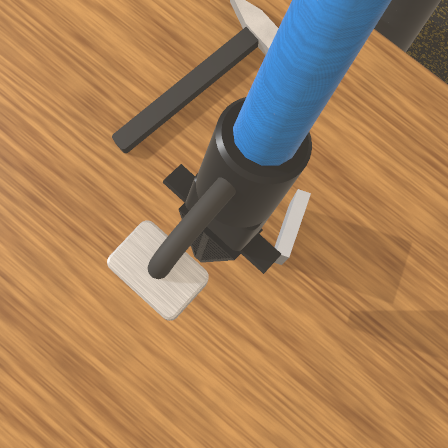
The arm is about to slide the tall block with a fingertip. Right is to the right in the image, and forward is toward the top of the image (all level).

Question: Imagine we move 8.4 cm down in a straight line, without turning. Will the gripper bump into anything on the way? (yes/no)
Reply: no
